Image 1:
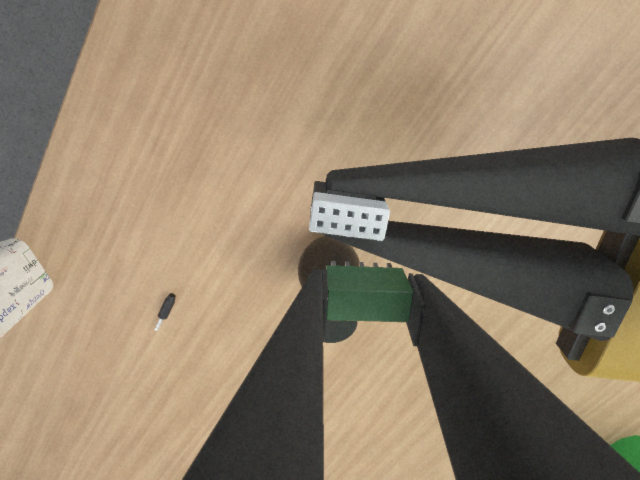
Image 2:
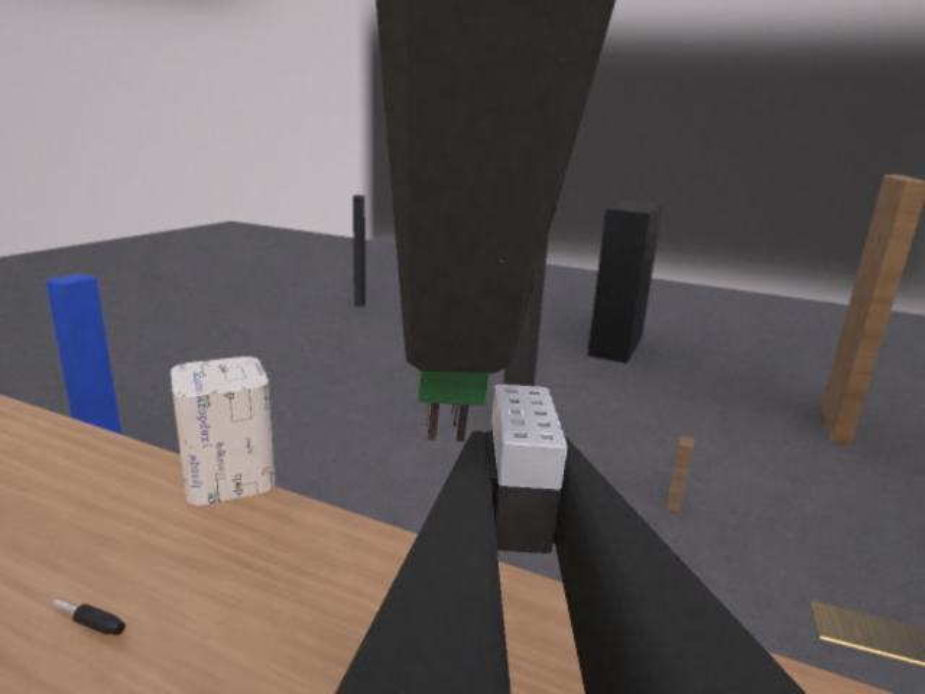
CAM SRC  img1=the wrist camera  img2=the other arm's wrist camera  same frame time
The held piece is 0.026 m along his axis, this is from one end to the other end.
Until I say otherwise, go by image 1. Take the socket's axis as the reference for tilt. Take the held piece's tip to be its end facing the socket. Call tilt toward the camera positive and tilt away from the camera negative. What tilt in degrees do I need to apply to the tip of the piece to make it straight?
+1.8°
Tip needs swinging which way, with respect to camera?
Toward the camera.
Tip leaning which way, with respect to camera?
Away from the camera.
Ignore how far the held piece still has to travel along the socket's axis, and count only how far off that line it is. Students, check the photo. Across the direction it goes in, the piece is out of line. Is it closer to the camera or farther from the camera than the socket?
Farther
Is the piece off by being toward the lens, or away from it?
Away from the lens, 19.0 mm.
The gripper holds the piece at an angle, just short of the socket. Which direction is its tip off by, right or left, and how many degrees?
Left, 1.7 degrees
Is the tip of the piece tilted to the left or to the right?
The tip is tilted to the left.
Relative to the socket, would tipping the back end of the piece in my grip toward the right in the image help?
No
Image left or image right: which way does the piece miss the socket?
Image right
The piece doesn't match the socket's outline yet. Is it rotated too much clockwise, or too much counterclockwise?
It's rotated too much counterclockwise.
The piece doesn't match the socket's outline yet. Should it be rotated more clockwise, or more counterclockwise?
It should be rotated more clockwise.
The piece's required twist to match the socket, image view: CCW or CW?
CW
